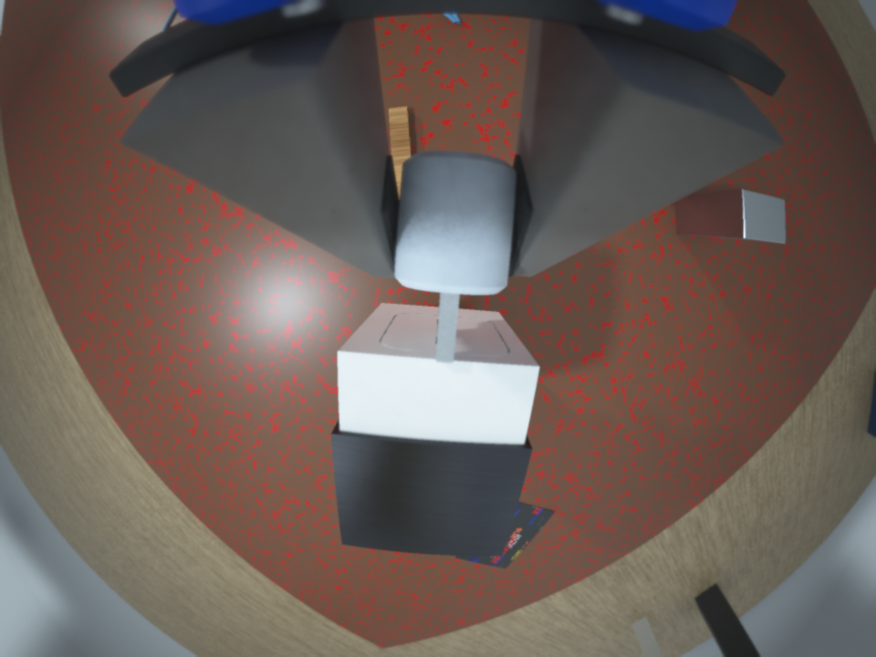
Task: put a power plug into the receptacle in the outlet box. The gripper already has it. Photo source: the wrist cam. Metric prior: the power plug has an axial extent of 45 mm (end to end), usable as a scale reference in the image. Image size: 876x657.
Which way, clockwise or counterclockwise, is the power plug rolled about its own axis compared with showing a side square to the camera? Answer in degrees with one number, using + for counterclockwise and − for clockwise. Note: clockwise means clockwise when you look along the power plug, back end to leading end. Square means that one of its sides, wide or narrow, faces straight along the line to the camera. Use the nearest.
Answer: 2
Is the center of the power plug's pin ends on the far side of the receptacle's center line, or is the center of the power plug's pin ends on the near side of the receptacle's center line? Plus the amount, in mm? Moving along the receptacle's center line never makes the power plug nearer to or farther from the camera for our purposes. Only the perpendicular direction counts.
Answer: near side, 15.9 mm
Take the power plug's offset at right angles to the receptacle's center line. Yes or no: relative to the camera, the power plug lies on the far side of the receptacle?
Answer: No
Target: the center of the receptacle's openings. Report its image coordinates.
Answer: (444, 330)
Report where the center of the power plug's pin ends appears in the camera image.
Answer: (443, 345)
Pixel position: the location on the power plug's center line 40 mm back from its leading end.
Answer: (456, 191)
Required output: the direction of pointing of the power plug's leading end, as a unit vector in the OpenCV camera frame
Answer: [-0.07, 0.96, 0.26]
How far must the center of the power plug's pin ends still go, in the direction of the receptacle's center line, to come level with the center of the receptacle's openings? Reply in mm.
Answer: 0.1 mm
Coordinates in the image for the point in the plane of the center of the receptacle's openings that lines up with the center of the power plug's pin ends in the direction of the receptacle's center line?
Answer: (443, 345)
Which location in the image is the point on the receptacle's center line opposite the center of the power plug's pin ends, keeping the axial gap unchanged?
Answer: (444, 330)
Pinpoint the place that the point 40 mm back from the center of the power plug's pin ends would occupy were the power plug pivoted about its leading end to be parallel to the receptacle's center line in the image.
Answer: (456, 191)
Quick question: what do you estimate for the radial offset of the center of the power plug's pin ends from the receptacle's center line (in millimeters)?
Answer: 15.9 mm
